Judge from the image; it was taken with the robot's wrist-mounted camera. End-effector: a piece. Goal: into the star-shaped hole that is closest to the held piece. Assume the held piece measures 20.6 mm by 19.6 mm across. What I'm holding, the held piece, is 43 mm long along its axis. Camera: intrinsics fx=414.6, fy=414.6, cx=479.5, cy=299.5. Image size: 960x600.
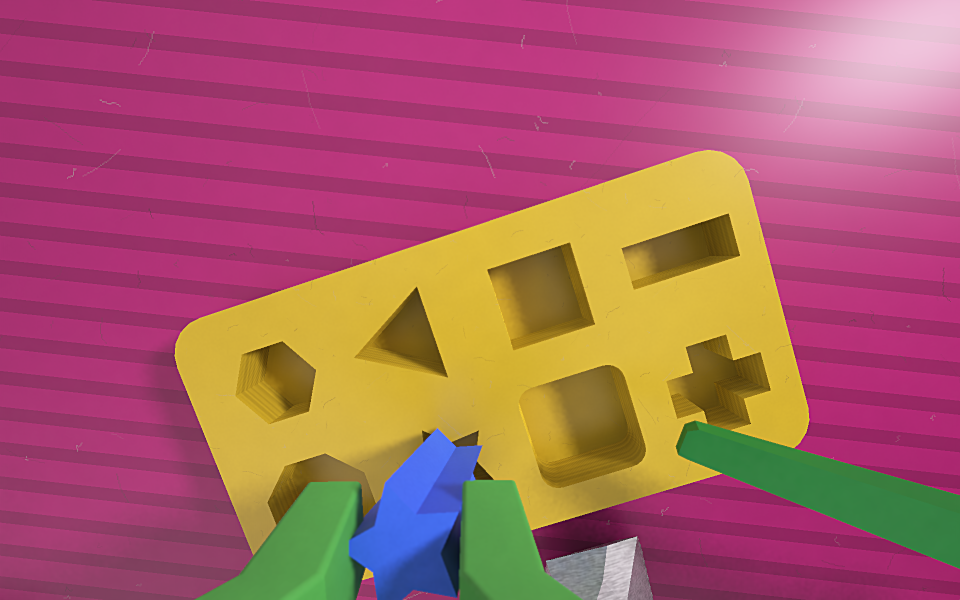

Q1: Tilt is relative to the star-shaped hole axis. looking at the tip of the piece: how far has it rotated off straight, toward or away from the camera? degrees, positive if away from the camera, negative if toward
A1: +11°
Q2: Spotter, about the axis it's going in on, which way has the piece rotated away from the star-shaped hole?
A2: Clockwise
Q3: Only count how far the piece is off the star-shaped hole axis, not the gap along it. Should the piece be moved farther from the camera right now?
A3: Yes
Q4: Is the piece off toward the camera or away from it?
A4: toward
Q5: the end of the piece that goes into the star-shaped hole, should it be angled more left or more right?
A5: left
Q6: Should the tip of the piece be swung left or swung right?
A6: It should be swung left.
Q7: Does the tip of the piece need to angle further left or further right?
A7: Further left
